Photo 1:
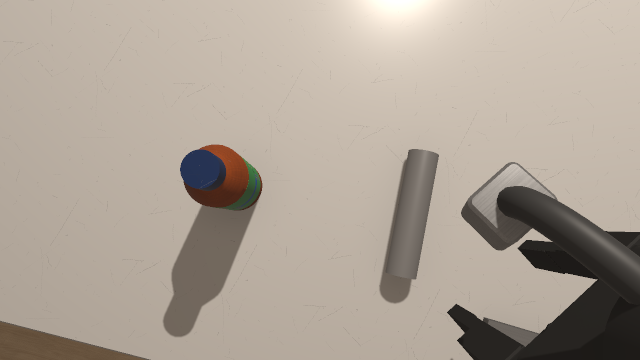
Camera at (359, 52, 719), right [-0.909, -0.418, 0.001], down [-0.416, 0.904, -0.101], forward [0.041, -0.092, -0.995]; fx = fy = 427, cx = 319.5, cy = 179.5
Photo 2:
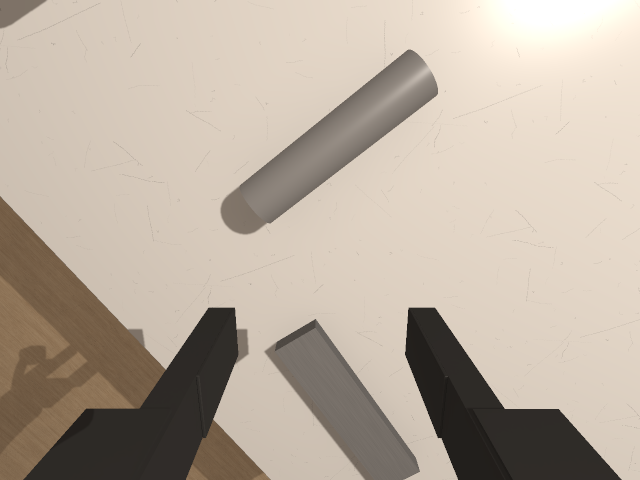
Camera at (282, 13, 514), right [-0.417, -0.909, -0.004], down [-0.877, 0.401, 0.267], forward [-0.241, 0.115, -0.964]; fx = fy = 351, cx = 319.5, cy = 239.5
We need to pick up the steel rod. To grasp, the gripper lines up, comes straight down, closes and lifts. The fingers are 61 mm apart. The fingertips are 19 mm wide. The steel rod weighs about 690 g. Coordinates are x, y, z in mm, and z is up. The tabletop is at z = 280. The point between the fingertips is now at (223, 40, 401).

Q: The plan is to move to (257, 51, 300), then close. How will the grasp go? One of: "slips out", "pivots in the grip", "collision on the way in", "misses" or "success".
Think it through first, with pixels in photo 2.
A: Open fingertips: (233, 208) and (331, 208)
Their height above the table: 20 mm
Way in: clear.
The fingers overlap it by 11 mm from their tips.
They meet a corner or a slope.
That's too steep for friction to hold.
Answer: slips out

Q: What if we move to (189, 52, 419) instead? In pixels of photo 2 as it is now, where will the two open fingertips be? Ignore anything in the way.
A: (240, 453) and (421, 453)

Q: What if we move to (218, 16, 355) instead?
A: (306, 272) and (433, 271)

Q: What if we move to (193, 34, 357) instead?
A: (296, 330) and (419, 330)
